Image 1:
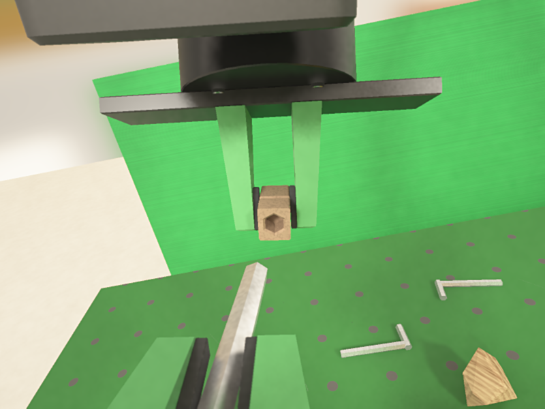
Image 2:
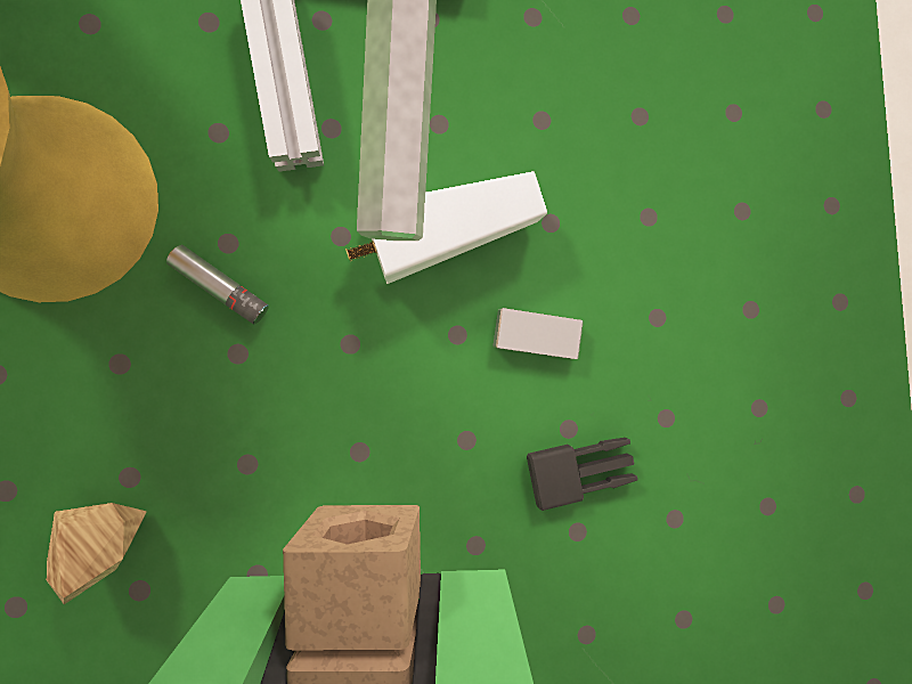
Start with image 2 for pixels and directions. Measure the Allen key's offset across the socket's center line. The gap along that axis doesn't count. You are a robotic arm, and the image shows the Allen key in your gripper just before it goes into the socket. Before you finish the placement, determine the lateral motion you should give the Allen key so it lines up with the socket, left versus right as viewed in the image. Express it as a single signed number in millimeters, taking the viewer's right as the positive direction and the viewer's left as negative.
-4 mm
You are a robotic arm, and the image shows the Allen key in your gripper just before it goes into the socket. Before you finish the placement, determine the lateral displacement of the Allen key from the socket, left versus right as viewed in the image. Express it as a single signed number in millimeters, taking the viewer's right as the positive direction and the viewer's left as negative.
+4 mm
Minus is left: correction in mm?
-4 mm
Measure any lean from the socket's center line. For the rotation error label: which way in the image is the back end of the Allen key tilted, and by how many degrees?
Right, 4°
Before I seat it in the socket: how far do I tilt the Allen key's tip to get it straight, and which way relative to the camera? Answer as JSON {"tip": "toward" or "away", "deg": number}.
{"tip": "toward", "deg": 3}
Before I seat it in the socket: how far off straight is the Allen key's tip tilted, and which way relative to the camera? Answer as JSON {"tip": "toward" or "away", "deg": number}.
{"tip": "away", "deg": 3}
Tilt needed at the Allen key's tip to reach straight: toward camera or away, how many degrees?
Toward, 3°
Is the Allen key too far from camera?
No
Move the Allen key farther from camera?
Yes
